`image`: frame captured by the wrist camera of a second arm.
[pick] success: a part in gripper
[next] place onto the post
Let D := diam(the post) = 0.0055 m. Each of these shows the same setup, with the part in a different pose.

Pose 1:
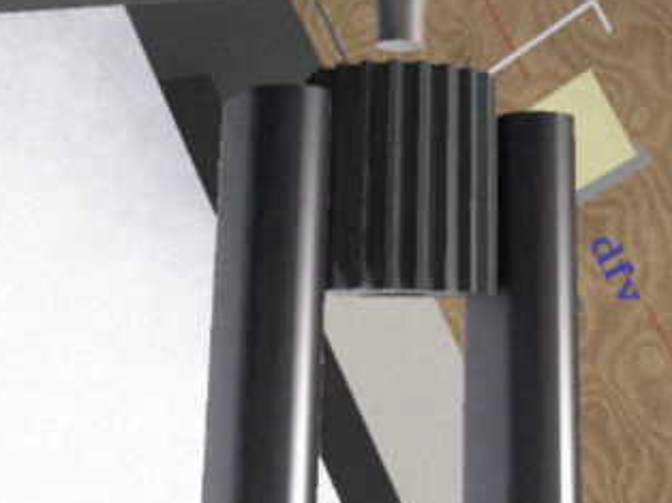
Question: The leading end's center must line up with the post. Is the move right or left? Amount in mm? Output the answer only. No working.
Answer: 0.1 mm left
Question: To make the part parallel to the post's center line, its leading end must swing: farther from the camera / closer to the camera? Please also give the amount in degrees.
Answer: 1 deg closer
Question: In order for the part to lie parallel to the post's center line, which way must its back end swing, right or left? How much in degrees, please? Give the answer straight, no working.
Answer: 1 deg right
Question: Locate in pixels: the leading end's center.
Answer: [401, 80]
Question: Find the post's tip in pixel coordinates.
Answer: [400, 45]
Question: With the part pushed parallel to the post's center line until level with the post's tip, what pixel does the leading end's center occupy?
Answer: [401, 45]

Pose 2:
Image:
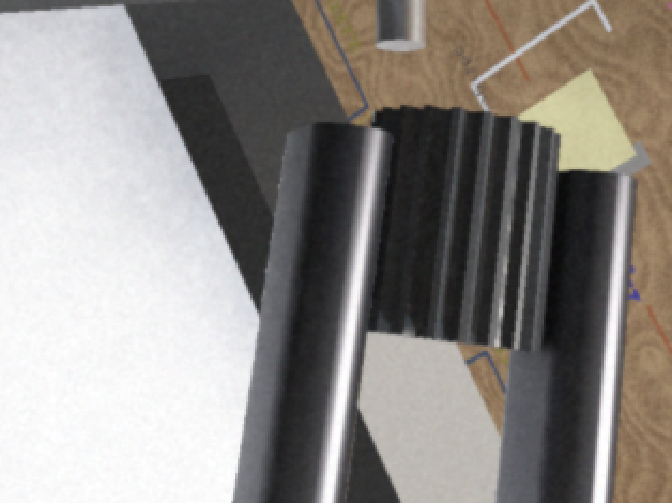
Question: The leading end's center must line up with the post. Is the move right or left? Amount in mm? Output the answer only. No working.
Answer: 7.1 mm left
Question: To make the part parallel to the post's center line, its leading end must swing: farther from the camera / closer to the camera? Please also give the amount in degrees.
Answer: 0 deg
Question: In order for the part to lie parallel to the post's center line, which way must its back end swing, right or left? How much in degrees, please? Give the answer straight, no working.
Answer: 7 deg right
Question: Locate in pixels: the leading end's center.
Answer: [466, 125]
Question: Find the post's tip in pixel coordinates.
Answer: [400, 45]
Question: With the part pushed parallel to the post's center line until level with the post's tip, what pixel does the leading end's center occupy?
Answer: [465, 47]

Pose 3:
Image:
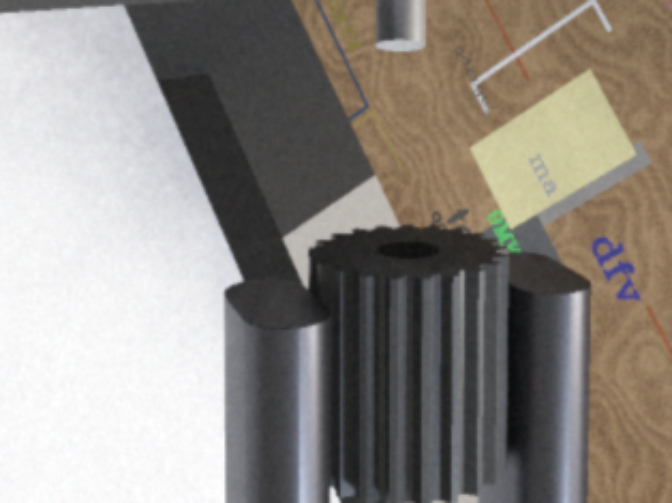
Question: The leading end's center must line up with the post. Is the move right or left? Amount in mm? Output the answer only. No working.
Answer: 1.0 mm left
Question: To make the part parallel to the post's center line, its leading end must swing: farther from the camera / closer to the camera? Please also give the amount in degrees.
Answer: 20 deg farther
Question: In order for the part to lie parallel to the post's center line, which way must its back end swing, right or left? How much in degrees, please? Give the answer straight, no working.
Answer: 0 deg
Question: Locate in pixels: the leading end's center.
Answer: [408, 249]
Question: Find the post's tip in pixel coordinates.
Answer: [400, 45]
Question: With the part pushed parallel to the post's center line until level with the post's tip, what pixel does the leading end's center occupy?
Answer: [409, 41]

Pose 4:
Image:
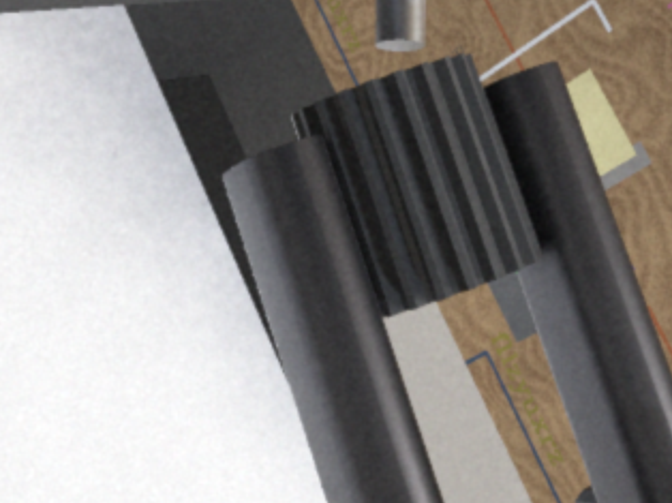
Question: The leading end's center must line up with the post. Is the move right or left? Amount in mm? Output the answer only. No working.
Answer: 2.0 mm right
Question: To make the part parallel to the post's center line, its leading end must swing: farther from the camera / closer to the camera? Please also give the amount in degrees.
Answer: 5 deg farther
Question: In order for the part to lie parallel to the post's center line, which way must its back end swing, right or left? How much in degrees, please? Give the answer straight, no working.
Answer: 19 deg left
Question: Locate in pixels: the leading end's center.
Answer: [381, 86]
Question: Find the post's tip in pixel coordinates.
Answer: [400, 45]
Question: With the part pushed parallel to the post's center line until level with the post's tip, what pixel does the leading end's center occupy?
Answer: [382, 43]
